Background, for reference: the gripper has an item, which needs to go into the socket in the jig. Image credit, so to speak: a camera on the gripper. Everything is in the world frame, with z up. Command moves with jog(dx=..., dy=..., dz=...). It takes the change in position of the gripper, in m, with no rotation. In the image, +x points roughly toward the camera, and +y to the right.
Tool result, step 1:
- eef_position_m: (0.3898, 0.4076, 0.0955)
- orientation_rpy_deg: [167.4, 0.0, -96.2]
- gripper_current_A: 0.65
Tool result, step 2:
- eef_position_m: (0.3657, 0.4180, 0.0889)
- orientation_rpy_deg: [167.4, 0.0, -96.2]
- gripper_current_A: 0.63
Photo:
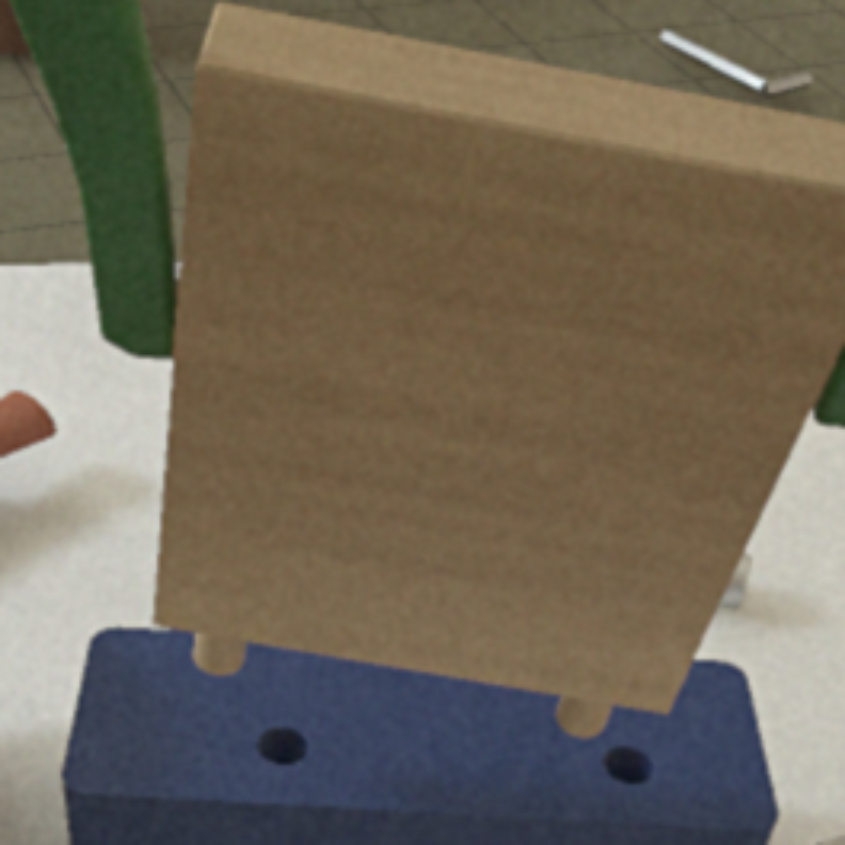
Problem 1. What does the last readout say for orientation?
[167.4, 0.0, -96.2]
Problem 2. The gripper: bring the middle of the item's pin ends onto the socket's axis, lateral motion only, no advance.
jog(dx=-0.0018, dy=0.0081, dz=0.0000)
